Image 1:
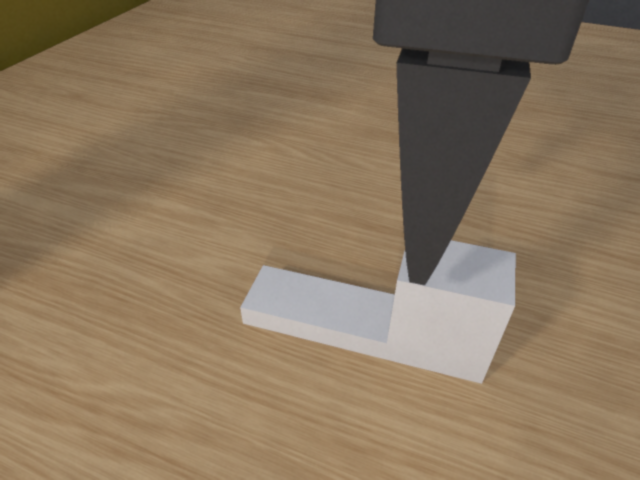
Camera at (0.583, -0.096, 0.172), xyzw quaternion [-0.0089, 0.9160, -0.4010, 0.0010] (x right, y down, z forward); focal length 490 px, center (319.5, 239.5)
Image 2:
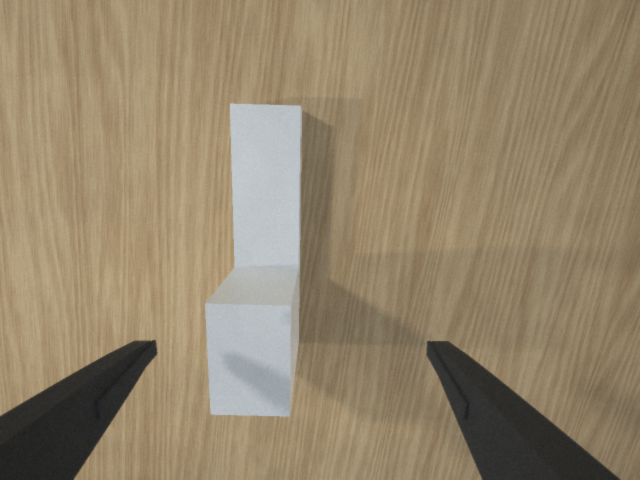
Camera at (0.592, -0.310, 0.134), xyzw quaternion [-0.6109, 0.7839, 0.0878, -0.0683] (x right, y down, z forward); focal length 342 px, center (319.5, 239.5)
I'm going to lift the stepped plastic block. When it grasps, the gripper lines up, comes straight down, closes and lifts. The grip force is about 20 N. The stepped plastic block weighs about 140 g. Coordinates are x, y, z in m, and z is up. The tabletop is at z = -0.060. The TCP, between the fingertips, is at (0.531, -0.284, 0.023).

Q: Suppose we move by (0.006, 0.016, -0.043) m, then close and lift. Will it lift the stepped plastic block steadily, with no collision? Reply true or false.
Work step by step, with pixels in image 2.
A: Open fingertips: (163, 296) and (364, 296)
Their height above the table: 0.039 m
Way in: clear.
The fingers overlap it by 0.025 m from their tips.
Width at the pads: 0.035 m
Once gripped, the pads press on it head-on.
Weight: about 140 g
Center of mass: (263, 288), 0.001 m horizontally from the middle of where it's gripped
The pads can hold that.
Answer: true

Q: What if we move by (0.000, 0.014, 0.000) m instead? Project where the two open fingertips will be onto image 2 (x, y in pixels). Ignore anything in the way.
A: (121, 355) and (389, 355)

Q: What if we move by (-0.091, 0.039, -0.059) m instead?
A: (195, 444) and (359, 444)

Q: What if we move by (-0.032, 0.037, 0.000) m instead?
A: (95, 440) and (347, 441)

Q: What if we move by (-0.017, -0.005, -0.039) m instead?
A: (216, 332) and (417, 333)
